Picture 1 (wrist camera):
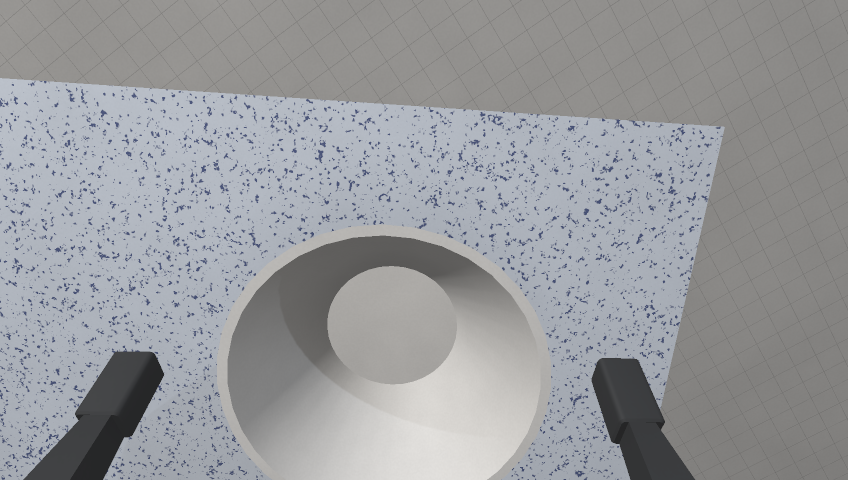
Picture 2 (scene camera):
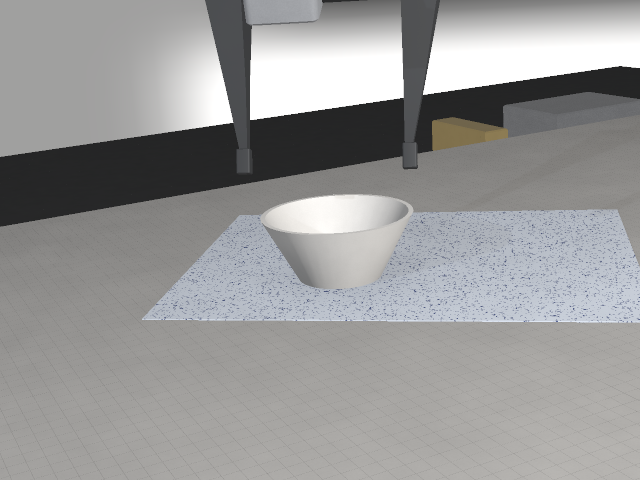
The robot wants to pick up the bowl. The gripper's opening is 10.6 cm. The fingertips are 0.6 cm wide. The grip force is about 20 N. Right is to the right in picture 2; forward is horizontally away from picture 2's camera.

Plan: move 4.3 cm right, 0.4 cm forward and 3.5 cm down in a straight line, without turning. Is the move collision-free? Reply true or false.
true
